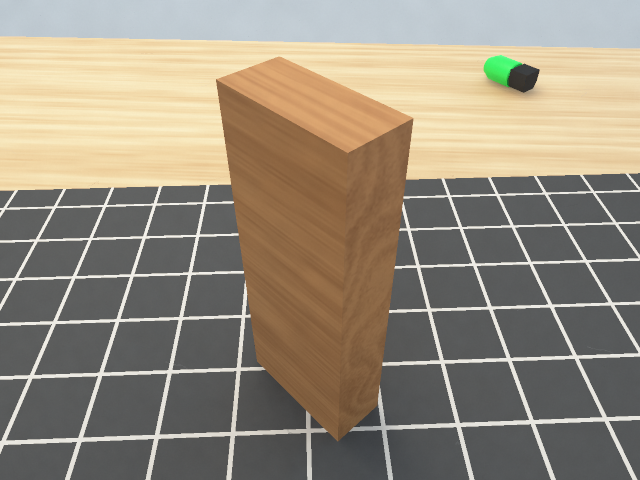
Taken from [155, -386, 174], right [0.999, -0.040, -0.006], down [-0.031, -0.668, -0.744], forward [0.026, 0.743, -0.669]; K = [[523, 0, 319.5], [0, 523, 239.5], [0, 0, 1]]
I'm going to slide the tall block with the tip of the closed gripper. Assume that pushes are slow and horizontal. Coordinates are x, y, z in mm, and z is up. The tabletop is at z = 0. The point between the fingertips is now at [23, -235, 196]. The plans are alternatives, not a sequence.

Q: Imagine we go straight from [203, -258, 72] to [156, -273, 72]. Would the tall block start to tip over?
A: Yes

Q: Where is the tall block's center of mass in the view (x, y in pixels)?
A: [312, 275]

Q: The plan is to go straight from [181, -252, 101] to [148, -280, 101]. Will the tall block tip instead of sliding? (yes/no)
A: yes
